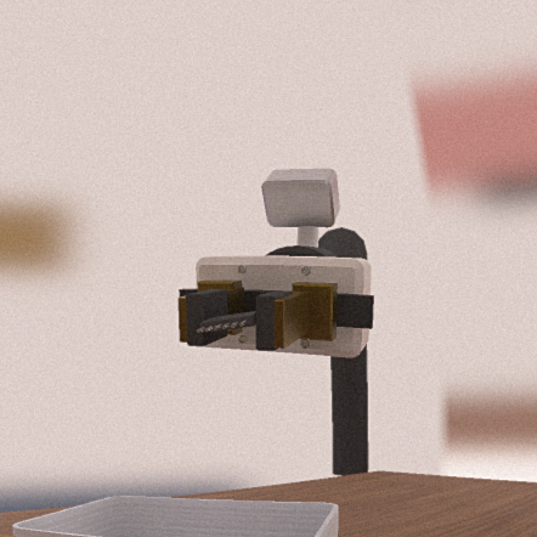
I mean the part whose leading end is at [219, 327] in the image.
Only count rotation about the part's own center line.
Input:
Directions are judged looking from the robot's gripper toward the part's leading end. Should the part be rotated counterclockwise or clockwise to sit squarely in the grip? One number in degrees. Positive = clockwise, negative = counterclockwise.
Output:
-10
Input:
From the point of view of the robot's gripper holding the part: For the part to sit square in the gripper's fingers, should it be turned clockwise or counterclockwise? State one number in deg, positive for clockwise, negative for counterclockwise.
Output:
-10
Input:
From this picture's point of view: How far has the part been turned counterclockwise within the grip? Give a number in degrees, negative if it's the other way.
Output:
10
